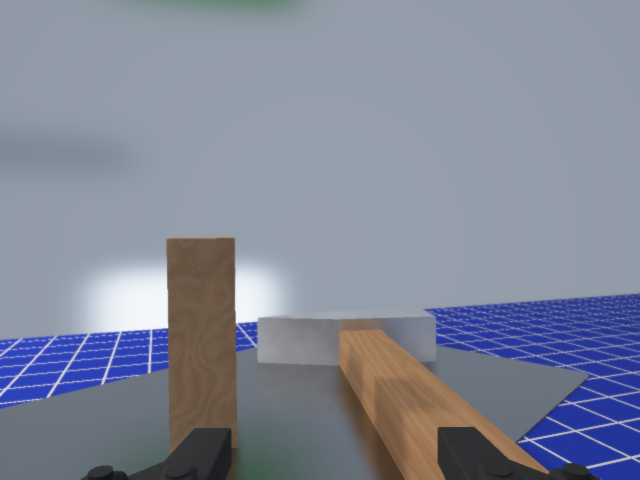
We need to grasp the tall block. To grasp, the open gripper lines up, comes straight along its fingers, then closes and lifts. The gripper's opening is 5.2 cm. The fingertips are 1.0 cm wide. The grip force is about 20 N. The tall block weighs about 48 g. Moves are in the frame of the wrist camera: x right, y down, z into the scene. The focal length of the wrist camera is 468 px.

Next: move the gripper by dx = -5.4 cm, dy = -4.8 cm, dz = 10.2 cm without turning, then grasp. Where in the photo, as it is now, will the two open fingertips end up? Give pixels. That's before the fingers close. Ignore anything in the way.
[158, 250] and [269, 249]

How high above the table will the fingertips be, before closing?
8.5 cm

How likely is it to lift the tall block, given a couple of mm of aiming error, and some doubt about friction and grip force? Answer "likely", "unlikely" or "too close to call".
likely

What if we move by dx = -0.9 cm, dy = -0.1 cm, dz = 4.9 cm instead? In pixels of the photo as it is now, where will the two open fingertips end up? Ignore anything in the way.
[231, 384] and [376, 383]

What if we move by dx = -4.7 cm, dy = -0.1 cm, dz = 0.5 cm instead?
[57, 437] and [255, 436]

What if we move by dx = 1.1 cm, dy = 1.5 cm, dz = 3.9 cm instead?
[287, 440] and [441, 439]

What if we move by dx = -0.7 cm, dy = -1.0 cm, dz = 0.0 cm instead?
[205, 407] and [411, 406]
